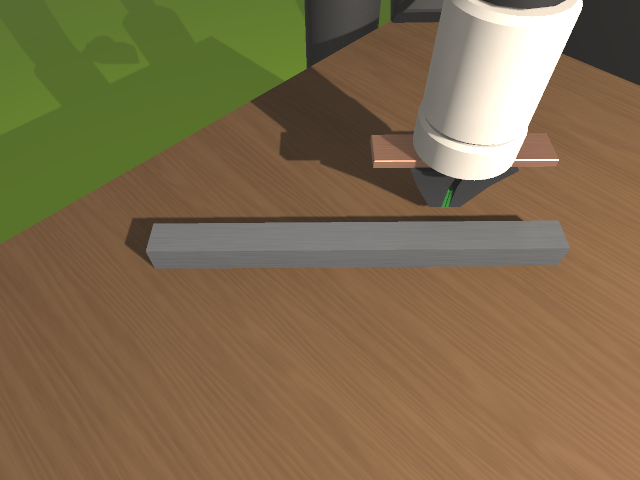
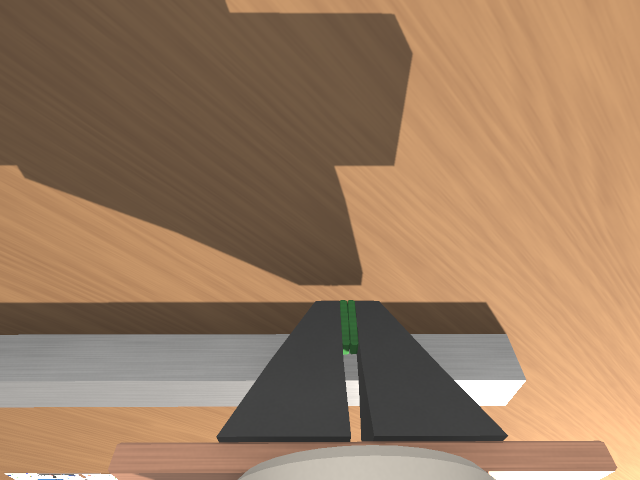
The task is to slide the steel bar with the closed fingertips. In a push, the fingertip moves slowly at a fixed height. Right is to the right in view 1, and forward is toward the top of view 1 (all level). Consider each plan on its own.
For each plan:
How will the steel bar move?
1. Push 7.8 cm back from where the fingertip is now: It slides, and turns clockwise by about 25° (seen from above).
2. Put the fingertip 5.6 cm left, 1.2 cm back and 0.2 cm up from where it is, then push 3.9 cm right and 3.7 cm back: It slides, and turns clockwise by about 10° (seen from above).
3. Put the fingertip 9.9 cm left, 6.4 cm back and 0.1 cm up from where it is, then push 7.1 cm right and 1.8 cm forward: It slides along with almost no turn.
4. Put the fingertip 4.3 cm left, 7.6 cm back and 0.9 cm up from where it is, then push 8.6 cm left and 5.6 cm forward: It slides, and turns clockwise by about 10° (seen from above).
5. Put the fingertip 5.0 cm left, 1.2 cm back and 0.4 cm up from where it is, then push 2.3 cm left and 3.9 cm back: It slides along with almost no turn.
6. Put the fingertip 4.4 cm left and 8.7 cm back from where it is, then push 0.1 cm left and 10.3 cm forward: It slides, and turns counterclockwise by about 25° (seen from above).
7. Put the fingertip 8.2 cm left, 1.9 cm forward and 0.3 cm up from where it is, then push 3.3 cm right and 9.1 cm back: It slides along with almost no turn.
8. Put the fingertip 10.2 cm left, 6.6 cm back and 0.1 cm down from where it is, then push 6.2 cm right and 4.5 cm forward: It slides along with almost no turn.
